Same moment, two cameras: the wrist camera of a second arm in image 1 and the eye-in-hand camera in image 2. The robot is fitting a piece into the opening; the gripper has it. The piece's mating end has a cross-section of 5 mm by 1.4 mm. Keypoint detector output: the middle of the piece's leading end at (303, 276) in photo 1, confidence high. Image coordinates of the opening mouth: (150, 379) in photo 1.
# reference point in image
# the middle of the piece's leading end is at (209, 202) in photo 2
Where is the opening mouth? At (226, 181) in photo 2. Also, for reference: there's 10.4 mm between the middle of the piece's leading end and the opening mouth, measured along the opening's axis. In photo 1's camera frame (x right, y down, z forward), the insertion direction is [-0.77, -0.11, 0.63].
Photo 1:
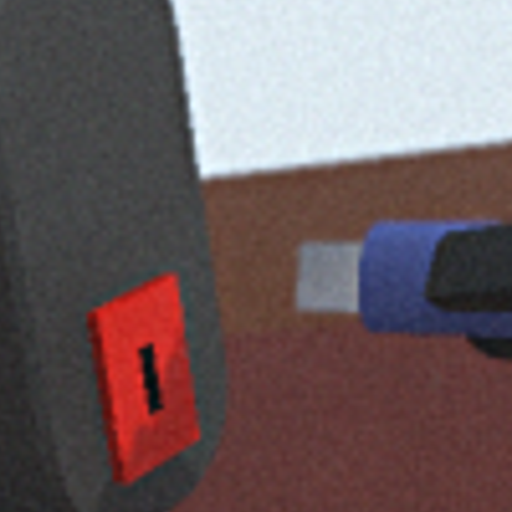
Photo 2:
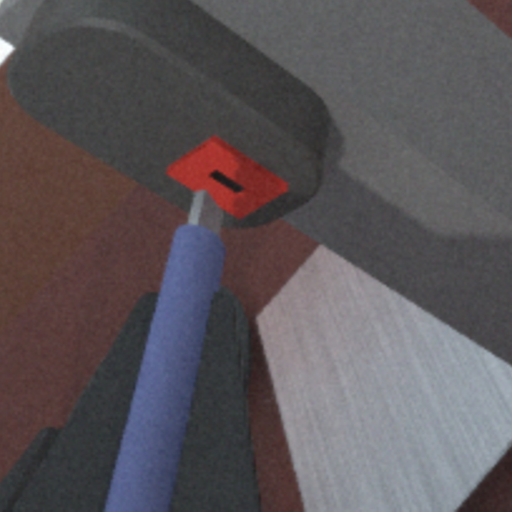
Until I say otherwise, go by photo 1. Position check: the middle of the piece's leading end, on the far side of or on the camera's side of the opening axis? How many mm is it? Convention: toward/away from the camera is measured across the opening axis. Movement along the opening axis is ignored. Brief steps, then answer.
Photo 1: leading end at (303, 276), opening at (150, 379)
Photo 2: leading end at (209, 202), opening at (226, 181)
Let g be the gap along the axis, d the offset away from photo 1's camera, and s the offset downward in photo 1
s ≈ -8.4 mm
In photo 1 it looks 10.8 mm out along the axis: 0.8 g + 0.6 d + 0.02 s = 10.8
In photo 2 it looks 2.7 mm out along the axis: 0.8 g - 0.36 d + 0.48 s = 2.7
Solving: g = 10.4 mm, d = 4.4 mm
Answer: far side, 4.4 mm
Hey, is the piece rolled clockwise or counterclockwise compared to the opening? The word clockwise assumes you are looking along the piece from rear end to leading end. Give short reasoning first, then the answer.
Across its leading end, its midline runs from (300, 310) to (305, 243)
Matched to the opening, that would run from (307, 308) to (299, 244)
So it's rolled about 22° clockwise
Answer: clockwise
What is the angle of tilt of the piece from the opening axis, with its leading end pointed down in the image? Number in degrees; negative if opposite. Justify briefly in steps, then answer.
Leading end at (303, 276)
10 mm back along its center line: (422, 279)
If it were straight, that would be at (420, 281)
The difference has a component of 2.3 px up in the image
At about 13.92 px/mm, that's 2.3 / 13.92 = 0.2 mm
Its rear end leans asin(0.2 / 10) = 1° that way, so its leading end points down in the image
Answer: 1
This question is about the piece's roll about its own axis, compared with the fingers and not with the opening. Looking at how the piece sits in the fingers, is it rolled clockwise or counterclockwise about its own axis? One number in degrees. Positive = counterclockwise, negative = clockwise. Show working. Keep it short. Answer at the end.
Across its leading end, its midline runs from (300, 310) to (305, 243)
Square in the fingers, that would run from (295, 307) to (311, 246)
So it's rolled about 21° counterclockwise
Answer: 21
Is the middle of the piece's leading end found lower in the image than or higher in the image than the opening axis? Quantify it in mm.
higher, 8.4 mm
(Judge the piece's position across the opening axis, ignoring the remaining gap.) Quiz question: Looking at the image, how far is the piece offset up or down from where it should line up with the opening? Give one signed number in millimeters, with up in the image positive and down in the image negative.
+8.4 mm
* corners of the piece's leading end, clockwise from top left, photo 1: (300, 242), (310, 244), (305, 310), (296, 309)
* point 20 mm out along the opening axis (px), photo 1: (376, 397)
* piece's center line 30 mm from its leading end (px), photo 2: (153, 454)
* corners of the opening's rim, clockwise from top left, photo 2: (207, 175), (216, 169), (246, 188), (237, 194)
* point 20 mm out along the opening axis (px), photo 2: (196, 316)
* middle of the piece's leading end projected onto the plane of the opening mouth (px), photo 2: (225, 137)
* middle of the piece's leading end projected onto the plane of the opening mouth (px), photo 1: (191, 272)
